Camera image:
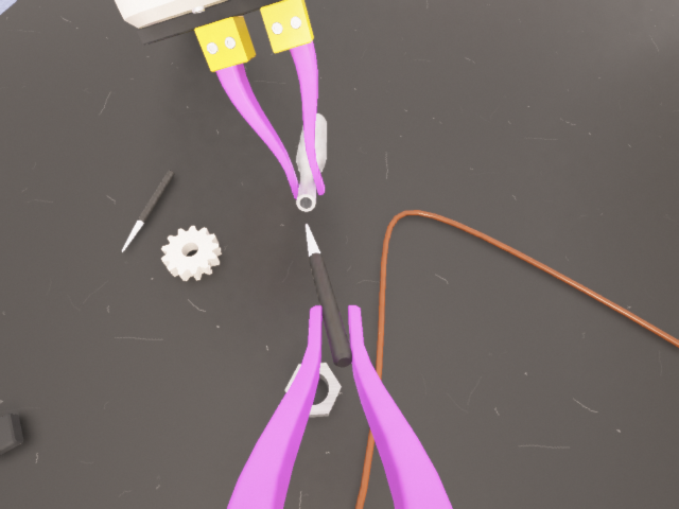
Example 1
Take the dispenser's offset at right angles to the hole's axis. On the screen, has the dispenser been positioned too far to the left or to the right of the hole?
It has been positioned too far to the right.
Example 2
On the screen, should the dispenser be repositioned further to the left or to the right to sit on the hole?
It should be repositioned further to the left.
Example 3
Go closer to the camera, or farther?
Closer.
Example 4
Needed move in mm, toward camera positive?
3.7 mm
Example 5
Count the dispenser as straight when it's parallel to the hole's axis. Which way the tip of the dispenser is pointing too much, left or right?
It points too much to the left.
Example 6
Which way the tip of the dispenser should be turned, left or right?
It should be turned to the right.
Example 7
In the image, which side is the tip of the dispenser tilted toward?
Left
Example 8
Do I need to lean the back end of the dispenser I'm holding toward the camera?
No.
